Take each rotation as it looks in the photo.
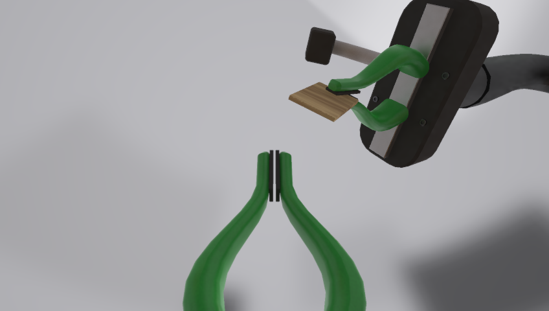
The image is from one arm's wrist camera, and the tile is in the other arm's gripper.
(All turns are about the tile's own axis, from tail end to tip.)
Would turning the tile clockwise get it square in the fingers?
No
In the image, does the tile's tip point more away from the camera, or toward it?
Toward
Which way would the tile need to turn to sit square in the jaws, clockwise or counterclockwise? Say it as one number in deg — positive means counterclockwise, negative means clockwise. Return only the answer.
5
